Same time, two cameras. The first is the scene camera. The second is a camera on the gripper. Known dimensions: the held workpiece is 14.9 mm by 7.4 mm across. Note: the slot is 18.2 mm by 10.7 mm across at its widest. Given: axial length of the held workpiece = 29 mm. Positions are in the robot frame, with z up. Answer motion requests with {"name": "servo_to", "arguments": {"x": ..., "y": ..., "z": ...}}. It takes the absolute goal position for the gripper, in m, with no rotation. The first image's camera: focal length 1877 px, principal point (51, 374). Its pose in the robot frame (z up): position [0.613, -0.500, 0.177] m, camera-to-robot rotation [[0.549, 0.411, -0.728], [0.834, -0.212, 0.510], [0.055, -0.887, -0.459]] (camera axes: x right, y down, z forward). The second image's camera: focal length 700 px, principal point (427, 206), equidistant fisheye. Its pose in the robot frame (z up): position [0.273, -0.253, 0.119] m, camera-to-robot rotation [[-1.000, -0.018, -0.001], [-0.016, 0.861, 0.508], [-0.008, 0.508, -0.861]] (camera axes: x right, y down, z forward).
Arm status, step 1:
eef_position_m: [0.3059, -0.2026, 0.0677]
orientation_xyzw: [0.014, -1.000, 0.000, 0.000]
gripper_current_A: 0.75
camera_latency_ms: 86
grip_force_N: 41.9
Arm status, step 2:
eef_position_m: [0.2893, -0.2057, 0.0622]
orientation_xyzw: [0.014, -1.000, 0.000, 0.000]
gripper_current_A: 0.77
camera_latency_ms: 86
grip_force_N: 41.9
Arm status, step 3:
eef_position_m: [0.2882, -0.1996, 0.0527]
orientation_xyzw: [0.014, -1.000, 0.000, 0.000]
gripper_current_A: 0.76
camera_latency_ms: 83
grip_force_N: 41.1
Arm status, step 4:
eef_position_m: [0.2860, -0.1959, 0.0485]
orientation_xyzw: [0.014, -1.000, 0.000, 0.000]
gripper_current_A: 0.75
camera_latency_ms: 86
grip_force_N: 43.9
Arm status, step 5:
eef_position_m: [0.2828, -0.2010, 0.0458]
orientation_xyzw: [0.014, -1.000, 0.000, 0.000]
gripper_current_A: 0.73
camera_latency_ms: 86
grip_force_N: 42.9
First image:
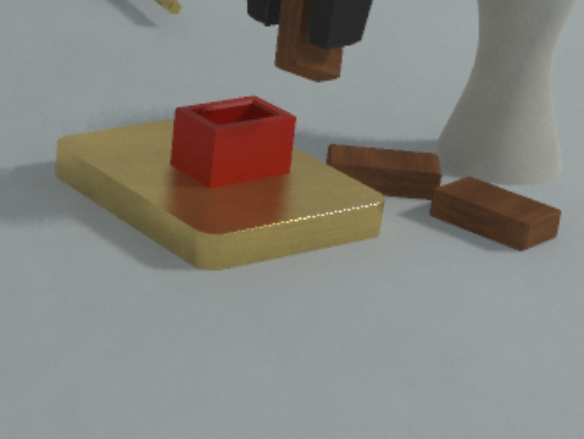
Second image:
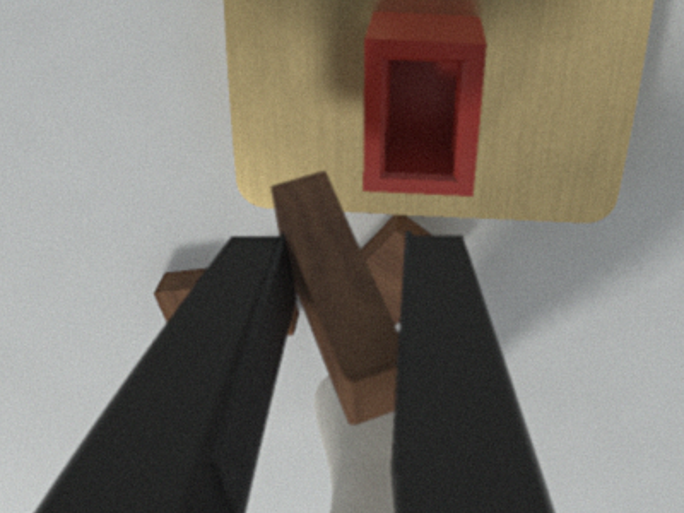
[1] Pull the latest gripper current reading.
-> 0.73 A

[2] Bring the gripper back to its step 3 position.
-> {"name": "servo_to", "arguments": {"x": 0.2882, "y": -0.1996, "z": 0.0527}}
